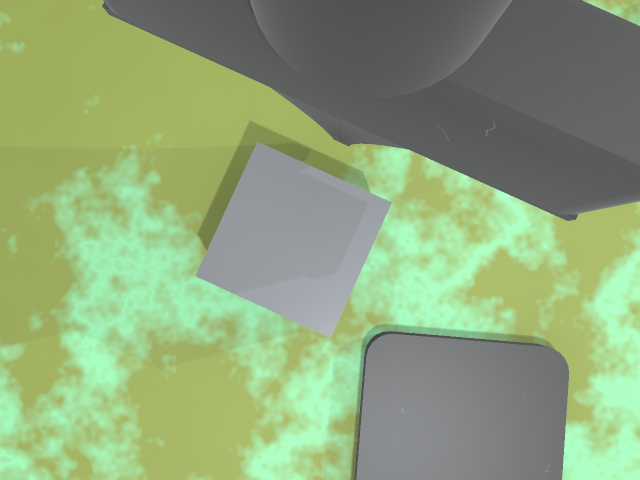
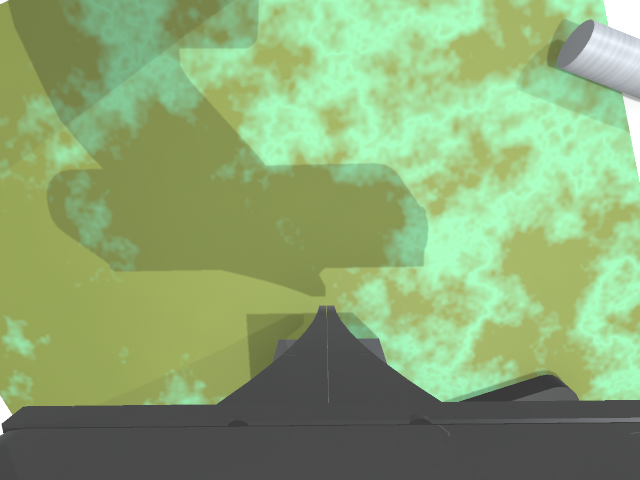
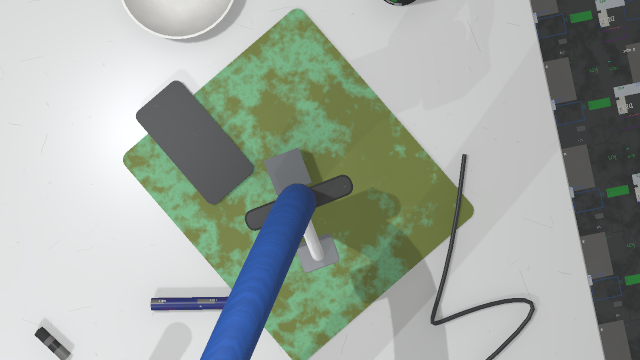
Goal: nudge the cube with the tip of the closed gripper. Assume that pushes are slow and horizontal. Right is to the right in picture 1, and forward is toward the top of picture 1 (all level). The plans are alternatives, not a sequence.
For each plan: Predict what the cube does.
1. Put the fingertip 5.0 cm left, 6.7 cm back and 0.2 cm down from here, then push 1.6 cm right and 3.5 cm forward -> It slides, and turns clockwise by about 30° (seen from above).
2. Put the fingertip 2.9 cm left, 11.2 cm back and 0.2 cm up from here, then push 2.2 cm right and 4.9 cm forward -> It slides, and turns counterclockwise by about 10° (seen from above).
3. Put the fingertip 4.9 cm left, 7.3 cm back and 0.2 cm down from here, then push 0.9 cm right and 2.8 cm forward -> It slides, and turns clockwise by about 15° (seen from above).
